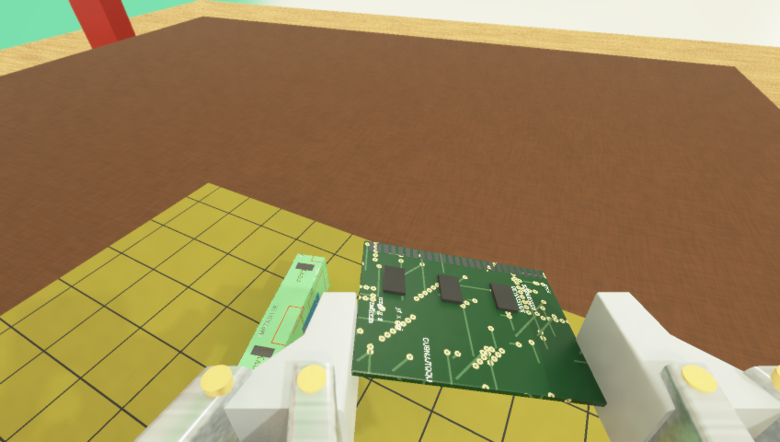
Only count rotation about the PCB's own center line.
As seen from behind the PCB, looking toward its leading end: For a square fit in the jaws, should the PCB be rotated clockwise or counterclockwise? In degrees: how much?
Counterclockwise, 12°

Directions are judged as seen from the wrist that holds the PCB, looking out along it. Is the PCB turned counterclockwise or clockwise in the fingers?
Clockwise

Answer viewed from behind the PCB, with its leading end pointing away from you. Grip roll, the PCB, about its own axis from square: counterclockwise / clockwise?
Clockwise
